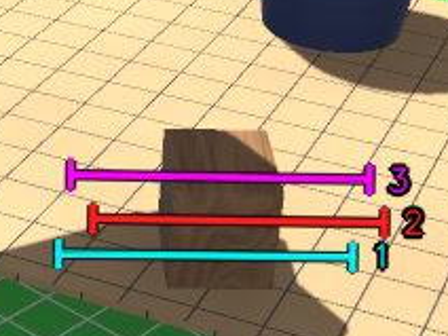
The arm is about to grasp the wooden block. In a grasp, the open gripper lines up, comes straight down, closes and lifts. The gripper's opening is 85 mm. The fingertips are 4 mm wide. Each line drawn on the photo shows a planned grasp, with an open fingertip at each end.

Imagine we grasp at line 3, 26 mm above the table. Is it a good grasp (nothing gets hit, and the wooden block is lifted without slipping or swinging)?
Yes
